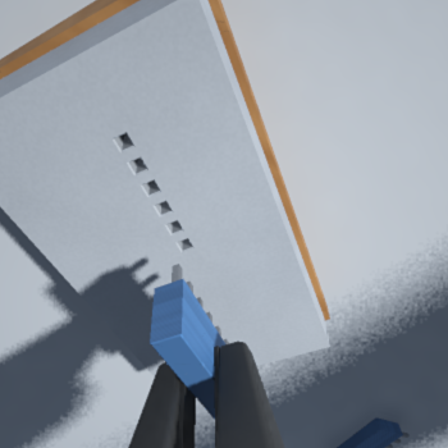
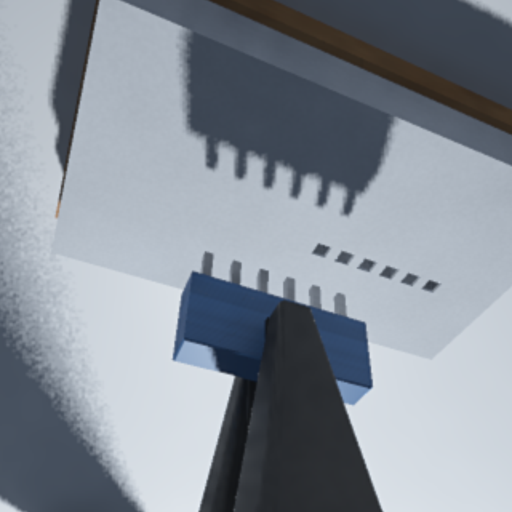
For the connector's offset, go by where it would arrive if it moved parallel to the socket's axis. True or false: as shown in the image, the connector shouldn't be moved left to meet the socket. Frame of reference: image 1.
False
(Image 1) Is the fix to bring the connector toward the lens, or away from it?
Toward the lens, 19.5 mm.
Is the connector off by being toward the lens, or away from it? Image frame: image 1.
Away from the lens, 19.5 mm.
